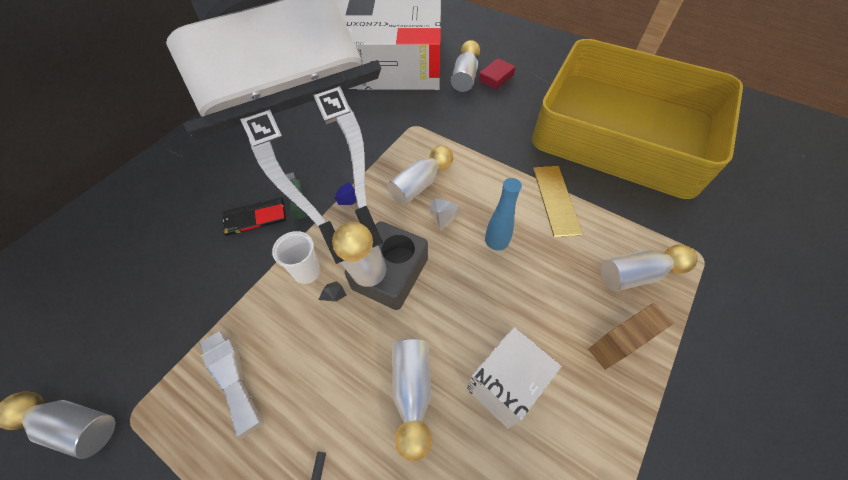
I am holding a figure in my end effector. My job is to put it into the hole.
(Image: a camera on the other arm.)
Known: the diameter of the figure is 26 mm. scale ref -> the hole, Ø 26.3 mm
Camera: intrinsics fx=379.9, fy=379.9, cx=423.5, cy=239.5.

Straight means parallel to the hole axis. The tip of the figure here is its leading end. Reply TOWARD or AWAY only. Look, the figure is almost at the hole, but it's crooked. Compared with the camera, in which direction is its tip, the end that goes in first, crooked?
AWAY
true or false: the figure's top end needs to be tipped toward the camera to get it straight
false
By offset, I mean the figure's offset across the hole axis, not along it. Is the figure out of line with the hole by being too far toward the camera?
Yes
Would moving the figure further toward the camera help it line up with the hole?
No
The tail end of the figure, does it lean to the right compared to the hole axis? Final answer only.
No
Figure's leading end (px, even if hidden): (368, 269)
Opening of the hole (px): (398, 248)
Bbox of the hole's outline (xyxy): [381, 234, 414, 263]
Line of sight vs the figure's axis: 18°
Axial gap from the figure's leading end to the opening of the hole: 8.7 mm
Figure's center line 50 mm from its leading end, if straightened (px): (357, 232)
